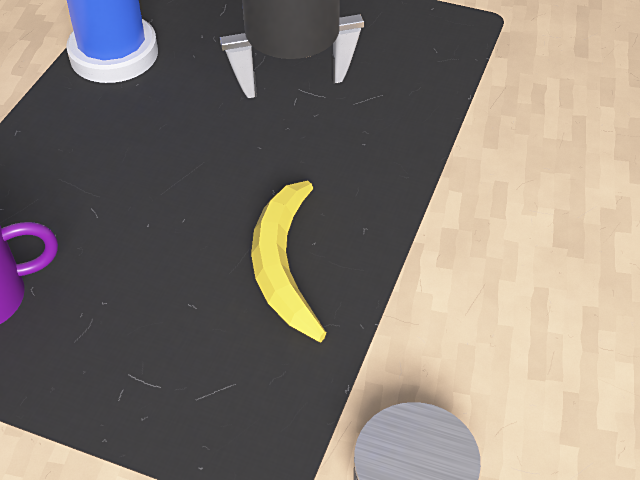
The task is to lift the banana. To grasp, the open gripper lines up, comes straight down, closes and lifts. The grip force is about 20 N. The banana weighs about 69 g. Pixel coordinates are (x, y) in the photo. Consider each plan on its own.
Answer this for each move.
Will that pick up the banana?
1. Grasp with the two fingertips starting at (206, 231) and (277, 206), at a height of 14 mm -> No
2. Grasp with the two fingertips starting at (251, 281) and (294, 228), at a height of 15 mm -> No
